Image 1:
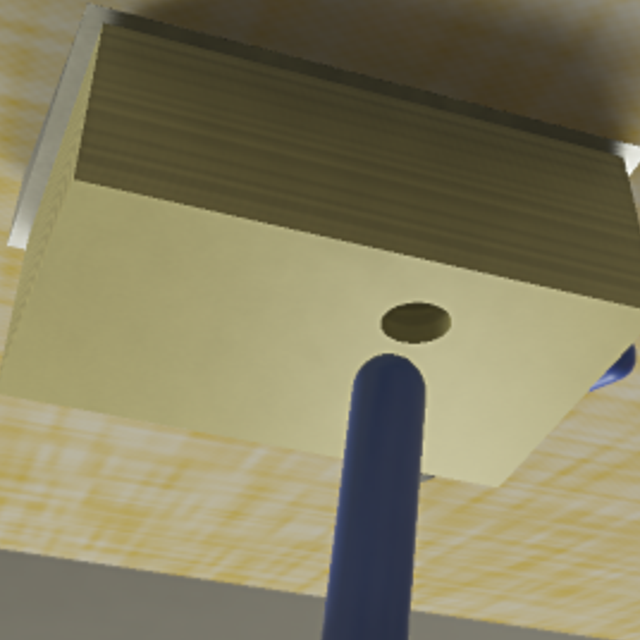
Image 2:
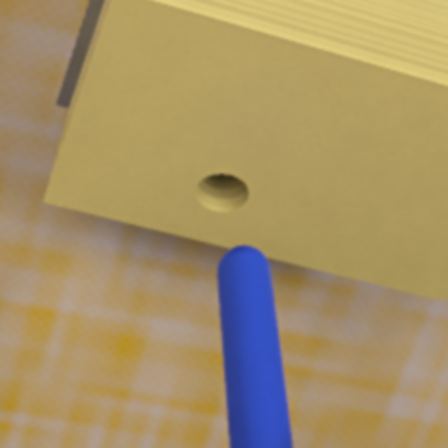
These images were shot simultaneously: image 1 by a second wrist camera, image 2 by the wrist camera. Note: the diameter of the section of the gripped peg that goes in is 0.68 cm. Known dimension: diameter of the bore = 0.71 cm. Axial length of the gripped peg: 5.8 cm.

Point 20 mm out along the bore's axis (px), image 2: [211, 325]
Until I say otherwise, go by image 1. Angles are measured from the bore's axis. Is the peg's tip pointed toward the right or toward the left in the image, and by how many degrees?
Toward the right, 7°
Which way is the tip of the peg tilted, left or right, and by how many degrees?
Right, 7 degrees
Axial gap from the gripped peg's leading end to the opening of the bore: 7 mm
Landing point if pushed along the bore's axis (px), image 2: [243, 212]
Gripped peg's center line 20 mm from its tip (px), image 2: [256, 399]
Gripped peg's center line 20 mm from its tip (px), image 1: [371, 570]
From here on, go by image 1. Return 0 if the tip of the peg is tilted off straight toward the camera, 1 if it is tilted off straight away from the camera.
1
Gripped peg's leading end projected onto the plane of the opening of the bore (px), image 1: [389, 301]
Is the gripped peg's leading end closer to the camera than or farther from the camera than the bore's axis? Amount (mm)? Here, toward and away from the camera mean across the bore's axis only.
Closer, 4 mm
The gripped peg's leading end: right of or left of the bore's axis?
Left
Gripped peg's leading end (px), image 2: [241, 251]
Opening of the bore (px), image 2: [222, 192]
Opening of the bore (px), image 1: [416, 323]
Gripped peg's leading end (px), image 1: [392, 360]
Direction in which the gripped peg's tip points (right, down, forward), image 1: [0.13, -0.63, 0.77]
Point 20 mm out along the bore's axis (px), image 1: [428, 519]
